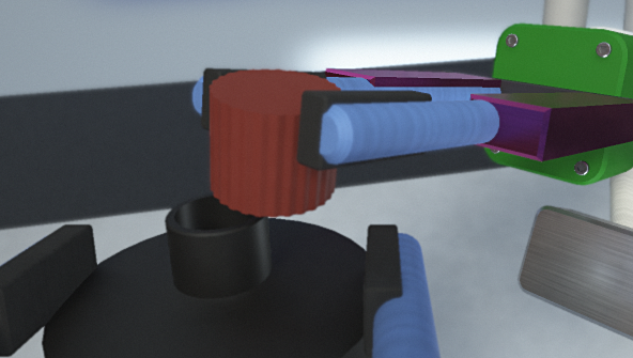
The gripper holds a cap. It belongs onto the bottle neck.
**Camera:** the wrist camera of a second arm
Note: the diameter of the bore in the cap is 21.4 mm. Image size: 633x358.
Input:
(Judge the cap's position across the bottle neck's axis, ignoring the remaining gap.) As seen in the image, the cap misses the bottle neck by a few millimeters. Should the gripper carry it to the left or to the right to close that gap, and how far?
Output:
To the left, 11.6 mm
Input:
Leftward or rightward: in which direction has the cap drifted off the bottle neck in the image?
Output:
Rightward
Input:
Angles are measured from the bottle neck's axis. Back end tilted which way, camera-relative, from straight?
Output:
Toward the camera.
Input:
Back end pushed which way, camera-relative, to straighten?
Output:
Away from the camera.
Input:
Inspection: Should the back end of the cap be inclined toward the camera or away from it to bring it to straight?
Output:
The back end should be inclined 8° away from the camera.
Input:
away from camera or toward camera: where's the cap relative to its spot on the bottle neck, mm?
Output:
away from camera, 2.7 mm
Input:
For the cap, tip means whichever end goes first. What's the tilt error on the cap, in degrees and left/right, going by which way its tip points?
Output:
5° left
